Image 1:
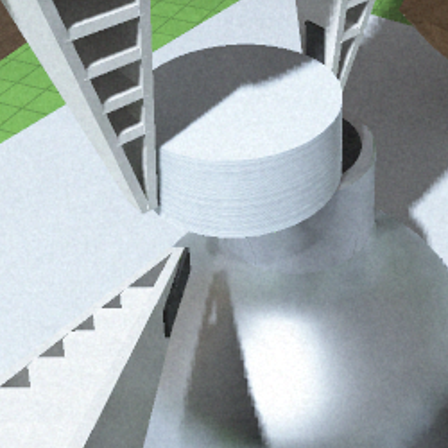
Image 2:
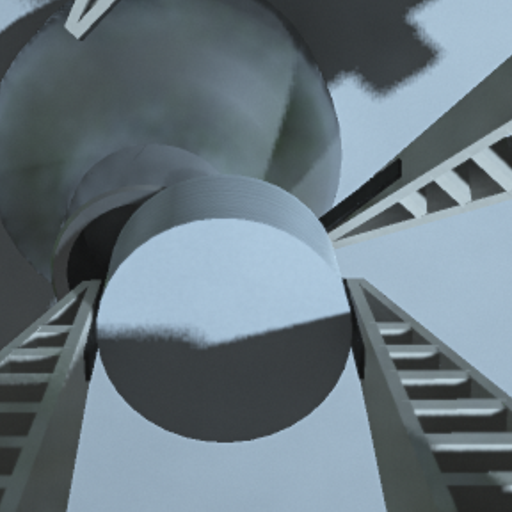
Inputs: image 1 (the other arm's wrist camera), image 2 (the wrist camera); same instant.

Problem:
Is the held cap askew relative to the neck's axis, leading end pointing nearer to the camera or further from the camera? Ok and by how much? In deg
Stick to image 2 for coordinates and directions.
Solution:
0.0°
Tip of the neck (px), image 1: x=295, y=143
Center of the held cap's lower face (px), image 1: x=241, y=169
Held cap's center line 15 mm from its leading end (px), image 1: x=237, y=104
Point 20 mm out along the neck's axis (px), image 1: x=293, y=58
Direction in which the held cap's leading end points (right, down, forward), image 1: [0.00, 0.86, 0.52]
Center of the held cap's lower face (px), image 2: x=223, y=279
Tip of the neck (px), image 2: x=145, y=275
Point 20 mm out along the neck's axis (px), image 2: x=135, y=342
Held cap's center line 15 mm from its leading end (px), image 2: x=224, y=328
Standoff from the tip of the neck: 0.1 mm
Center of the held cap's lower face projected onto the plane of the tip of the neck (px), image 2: x=223, y=278
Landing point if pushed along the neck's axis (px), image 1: x=241, y=169
